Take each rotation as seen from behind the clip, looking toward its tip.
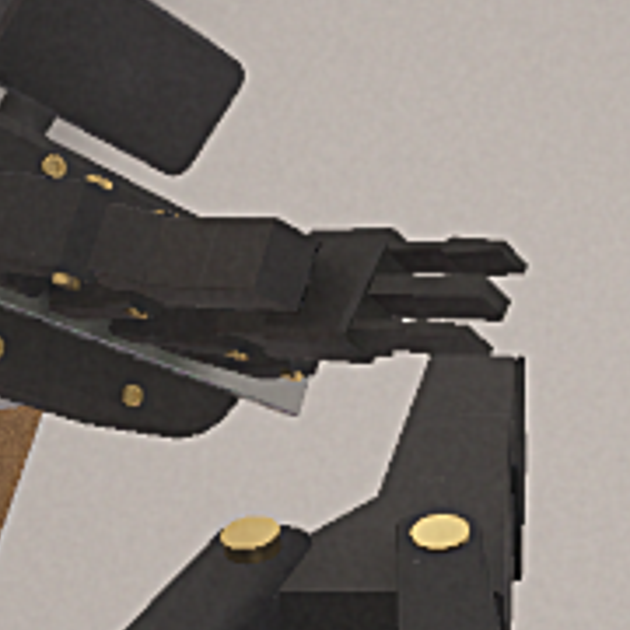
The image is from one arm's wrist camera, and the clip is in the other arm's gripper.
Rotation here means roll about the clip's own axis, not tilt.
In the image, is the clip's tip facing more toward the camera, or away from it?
toward
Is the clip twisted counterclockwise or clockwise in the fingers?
counterclockwise
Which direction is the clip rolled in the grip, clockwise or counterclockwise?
counterclockwise
